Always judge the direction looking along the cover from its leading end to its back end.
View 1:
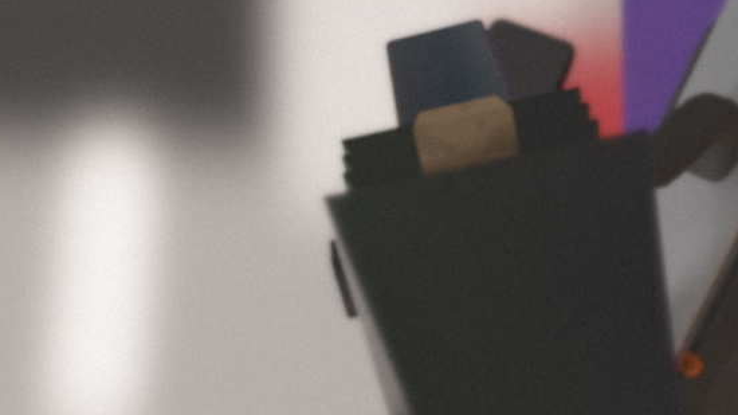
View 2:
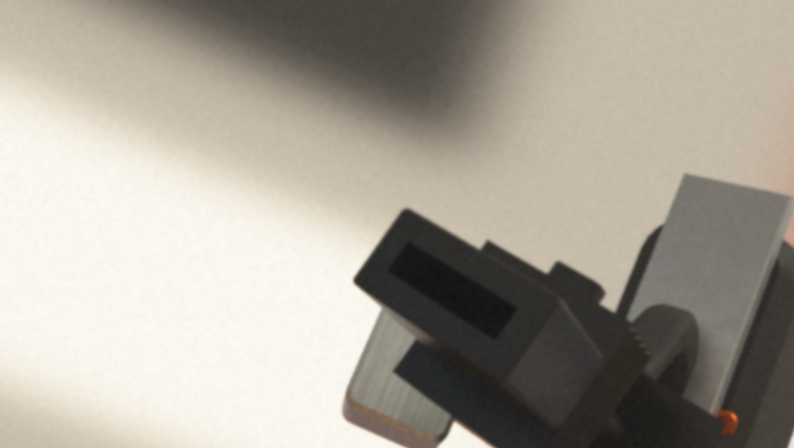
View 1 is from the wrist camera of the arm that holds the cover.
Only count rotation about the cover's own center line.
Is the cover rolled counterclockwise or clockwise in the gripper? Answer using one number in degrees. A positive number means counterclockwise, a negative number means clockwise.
-13
